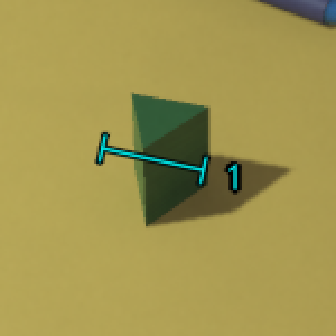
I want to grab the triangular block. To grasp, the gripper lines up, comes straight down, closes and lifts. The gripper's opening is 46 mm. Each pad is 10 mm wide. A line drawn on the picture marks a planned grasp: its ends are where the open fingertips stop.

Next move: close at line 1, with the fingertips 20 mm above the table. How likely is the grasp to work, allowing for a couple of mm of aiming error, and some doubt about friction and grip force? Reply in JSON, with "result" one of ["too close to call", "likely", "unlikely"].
{"result": "likely"}
